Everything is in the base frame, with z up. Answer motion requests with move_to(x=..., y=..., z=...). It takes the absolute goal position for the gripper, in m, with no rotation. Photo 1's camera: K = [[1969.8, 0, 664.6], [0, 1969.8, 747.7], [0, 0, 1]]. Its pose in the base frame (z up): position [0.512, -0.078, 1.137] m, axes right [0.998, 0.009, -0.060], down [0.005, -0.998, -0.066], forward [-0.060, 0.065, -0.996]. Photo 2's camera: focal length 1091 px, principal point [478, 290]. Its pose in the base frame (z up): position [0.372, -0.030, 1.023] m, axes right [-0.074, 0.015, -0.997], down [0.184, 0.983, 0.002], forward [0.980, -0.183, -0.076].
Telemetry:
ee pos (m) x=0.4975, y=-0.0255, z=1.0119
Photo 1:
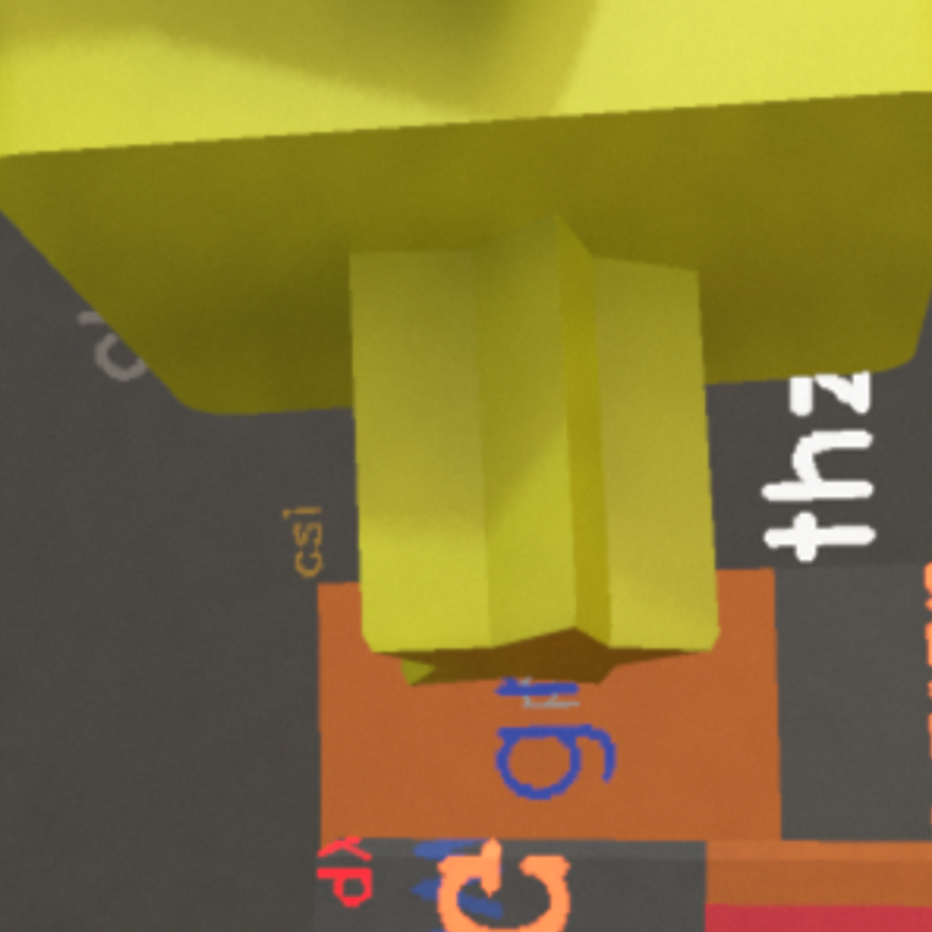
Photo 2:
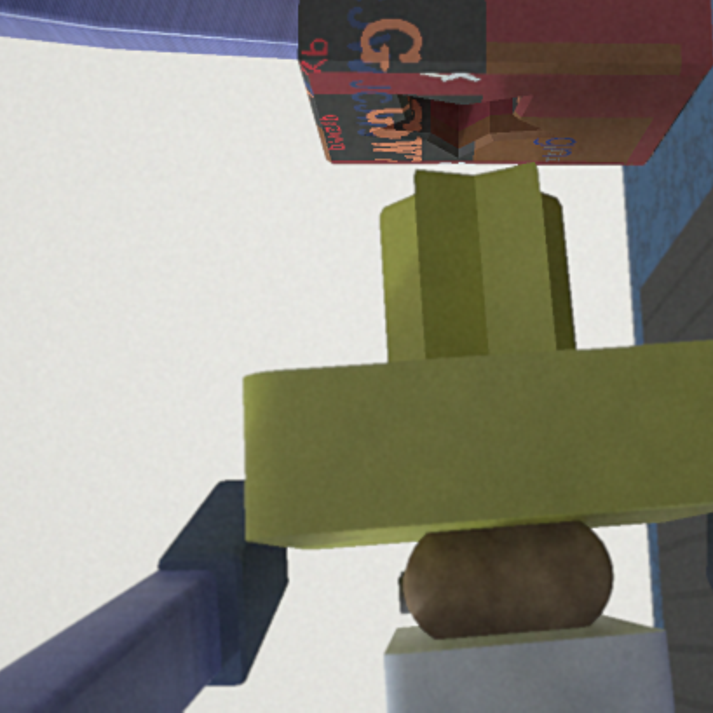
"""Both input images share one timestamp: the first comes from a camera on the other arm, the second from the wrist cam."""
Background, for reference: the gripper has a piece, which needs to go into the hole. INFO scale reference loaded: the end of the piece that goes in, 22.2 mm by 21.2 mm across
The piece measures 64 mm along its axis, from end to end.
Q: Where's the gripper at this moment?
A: x=0.4975, y=-0.0255, z=1.0119
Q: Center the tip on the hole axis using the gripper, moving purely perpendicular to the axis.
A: move_to(x=0.5067, y=-0.0255, z=1.0124)
